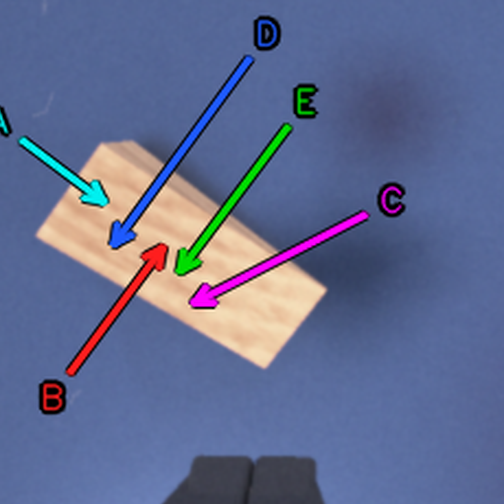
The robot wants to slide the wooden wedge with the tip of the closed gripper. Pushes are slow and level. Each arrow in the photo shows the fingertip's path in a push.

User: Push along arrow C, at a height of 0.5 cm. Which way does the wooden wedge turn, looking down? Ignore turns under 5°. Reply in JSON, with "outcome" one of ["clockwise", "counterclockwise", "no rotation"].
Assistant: {"outcome": "clockwise"}
